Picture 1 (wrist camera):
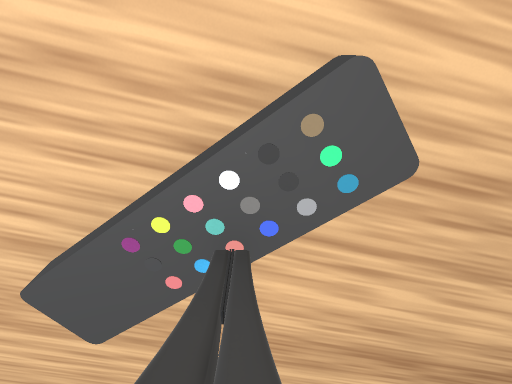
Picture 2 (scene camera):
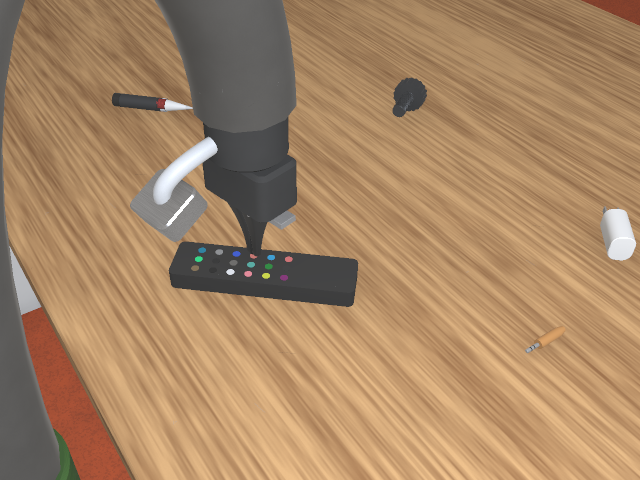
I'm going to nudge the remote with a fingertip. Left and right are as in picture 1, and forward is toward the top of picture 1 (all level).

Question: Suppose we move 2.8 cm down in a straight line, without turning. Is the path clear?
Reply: No
